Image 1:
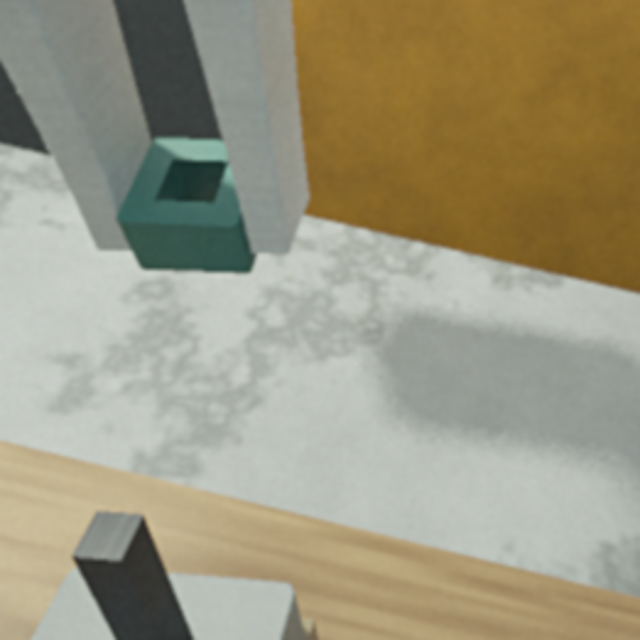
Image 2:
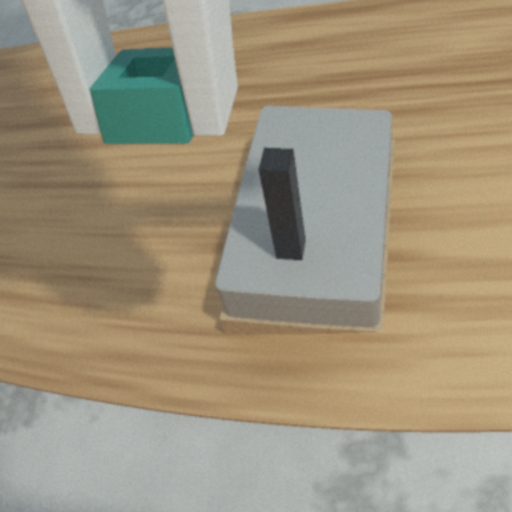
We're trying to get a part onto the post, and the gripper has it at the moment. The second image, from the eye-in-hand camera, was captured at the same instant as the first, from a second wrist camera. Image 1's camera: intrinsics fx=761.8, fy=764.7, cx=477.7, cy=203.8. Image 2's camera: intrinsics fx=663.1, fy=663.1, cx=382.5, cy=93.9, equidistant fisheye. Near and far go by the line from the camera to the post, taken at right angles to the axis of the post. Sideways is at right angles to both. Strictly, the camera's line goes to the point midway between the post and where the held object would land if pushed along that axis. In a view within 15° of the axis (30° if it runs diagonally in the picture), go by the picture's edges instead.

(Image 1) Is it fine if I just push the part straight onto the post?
No. Tilt the part's back end 5.6° to the right and 12.0° further from the camera, pivoting on its leading end. Turn it 3.1° clockwise, as seen from its back end. Shift the part 29.2 mm to the left and 16.1 mm nearer to the camera. Then slide it straight on.

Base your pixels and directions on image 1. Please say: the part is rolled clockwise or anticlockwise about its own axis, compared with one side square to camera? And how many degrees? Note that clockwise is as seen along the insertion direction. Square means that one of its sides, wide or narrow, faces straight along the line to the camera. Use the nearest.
Clockwise, 29.0°
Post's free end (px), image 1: (108, 534)
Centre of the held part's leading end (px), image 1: (210, 230)
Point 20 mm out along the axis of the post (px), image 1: (71, 456)
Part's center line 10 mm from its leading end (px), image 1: (195, 188)
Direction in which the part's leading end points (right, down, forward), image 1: [-0.02, 0.68, 0.73]
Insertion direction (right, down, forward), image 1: [0.00, 0.83, 0.56]
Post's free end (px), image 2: (276, 158)
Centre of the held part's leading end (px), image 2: (158, 120)
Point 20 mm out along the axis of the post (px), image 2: (267, 102)
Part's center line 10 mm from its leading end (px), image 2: (149, 75)
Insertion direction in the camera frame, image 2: [0.00, 0.76, 0.65]
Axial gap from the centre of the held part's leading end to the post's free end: 41.1 mm
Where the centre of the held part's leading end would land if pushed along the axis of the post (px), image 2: (198, 245)
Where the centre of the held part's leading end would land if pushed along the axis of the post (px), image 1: (252, 399)

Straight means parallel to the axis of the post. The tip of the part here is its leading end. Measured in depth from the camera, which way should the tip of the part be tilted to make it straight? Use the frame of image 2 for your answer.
Away from the camera
